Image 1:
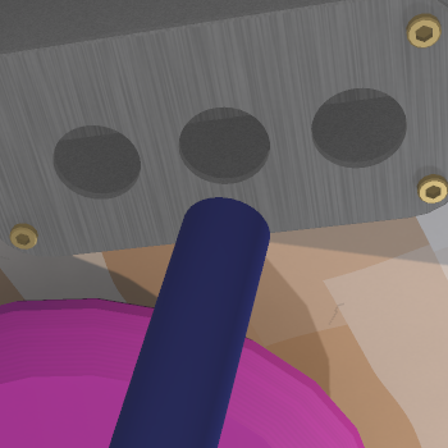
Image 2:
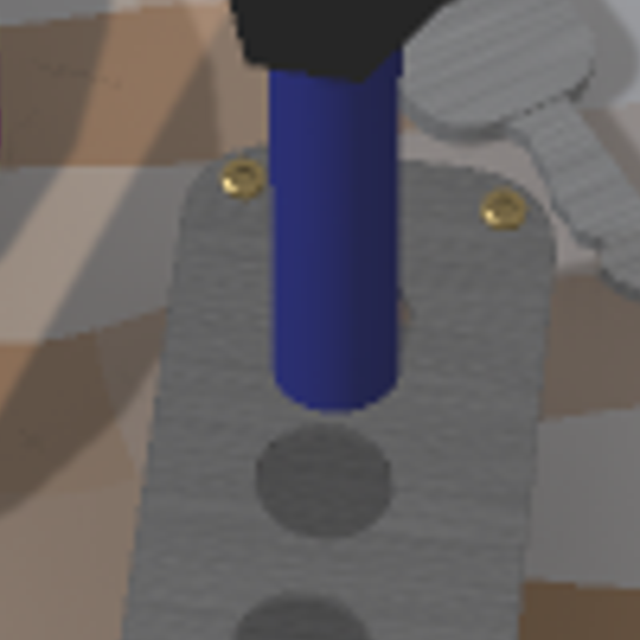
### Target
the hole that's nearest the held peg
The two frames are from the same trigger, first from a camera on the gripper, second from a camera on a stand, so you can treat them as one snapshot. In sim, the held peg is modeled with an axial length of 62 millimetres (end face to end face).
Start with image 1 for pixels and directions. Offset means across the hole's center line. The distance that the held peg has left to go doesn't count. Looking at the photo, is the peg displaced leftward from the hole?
No

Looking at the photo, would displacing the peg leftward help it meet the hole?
Yes

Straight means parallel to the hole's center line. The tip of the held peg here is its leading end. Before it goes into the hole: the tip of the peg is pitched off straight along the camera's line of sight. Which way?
Toward the lens

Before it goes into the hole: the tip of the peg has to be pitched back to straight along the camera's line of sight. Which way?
Away from the lens

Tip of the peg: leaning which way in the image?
Right

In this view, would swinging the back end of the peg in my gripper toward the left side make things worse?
Yes
